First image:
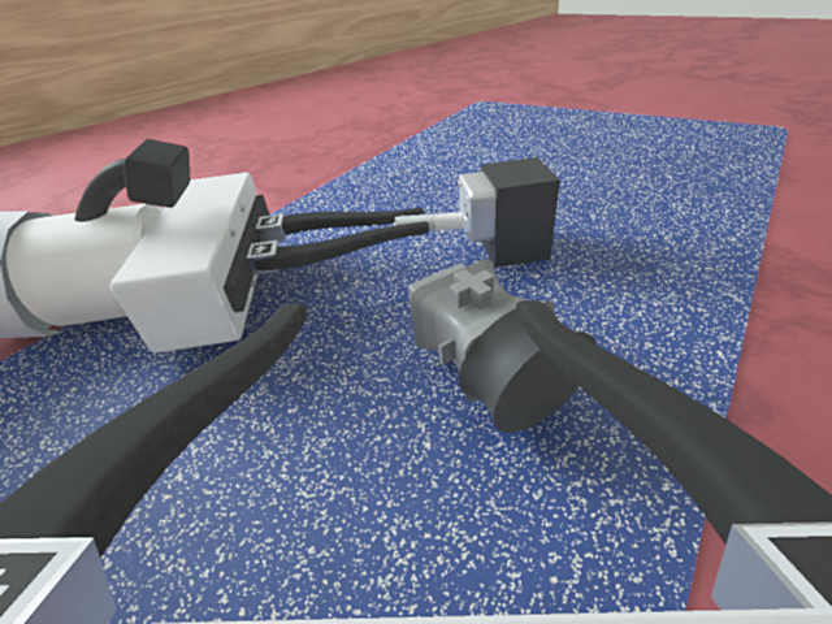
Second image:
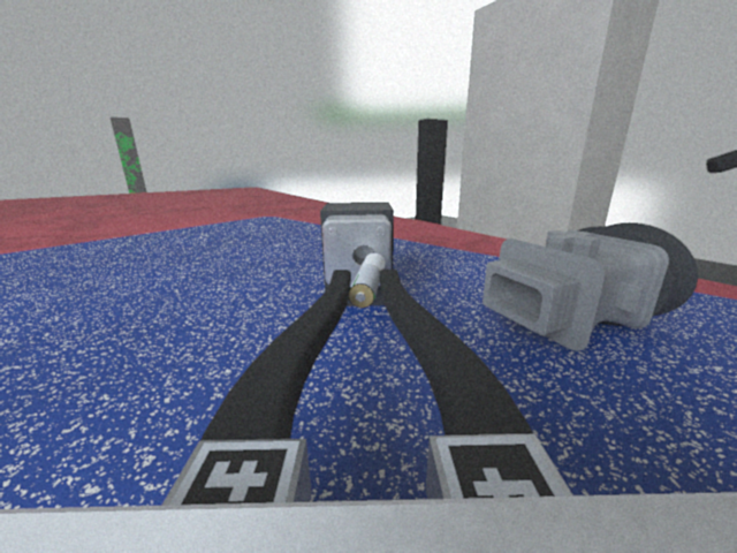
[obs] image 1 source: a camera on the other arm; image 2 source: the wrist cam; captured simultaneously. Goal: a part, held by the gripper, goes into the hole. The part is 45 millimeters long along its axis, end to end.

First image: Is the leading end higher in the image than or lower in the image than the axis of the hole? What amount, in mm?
Lower, 5.3 mm
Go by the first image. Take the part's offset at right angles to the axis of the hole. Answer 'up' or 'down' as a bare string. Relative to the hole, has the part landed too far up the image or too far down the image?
down
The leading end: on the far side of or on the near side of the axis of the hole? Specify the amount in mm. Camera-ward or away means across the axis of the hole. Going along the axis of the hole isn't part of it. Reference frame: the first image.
Near side, 3.7 mm
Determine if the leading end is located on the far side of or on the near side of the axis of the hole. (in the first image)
Near side
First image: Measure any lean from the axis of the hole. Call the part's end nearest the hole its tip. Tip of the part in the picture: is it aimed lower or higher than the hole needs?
lower
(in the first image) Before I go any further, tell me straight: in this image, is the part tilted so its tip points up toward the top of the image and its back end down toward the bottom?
No
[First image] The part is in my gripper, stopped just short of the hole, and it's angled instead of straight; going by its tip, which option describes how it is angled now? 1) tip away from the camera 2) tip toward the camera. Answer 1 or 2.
2
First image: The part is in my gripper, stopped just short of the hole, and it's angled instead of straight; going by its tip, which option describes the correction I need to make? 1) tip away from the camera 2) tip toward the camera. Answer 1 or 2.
1
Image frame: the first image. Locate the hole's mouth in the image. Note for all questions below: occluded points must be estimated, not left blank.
(465, 212)
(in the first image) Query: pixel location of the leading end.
(463, 220)
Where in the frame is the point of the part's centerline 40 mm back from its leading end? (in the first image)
(402, 224)
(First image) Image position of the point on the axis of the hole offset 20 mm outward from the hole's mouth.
(435, 216)
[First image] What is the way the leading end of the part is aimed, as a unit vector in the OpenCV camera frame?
[1.00, -0.05, -0.07]
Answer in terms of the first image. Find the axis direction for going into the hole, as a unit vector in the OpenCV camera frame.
[0.99, -0.15, 0.05]
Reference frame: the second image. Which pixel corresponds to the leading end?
(374, 262)
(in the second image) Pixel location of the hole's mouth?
(363, 255)
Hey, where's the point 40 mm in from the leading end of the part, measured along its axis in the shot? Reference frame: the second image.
(362, 292)
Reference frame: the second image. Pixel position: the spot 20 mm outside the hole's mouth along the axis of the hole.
(363, 267)
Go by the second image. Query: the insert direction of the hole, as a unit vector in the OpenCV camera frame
[-0.01, -0.34, 0.94]
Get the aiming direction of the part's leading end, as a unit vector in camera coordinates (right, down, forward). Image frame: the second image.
[0.14, -0.33, 0.93]
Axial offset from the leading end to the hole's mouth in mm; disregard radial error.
3.2 mm
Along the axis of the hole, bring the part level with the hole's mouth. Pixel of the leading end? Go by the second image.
(374, 261)
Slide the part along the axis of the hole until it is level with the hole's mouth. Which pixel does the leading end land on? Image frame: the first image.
(467, 220)
